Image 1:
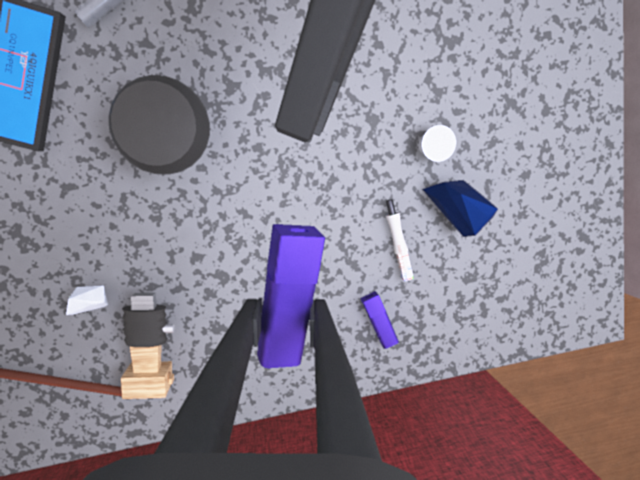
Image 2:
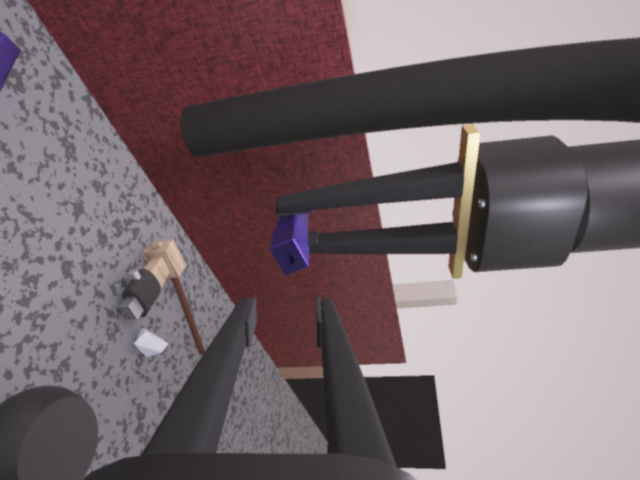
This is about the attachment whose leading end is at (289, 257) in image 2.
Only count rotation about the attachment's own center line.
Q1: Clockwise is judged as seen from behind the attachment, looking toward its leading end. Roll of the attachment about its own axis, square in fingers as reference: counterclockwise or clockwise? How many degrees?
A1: 18° clockwise
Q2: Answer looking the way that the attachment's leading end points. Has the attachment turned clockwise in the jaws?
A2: yes
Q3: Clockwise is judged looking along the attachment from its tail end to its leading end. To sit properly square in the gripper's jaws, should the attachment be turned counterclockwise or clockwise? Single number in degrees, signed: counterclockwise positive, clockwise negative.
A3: 18
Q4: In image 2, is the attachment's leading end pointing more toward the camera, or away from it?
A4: toward
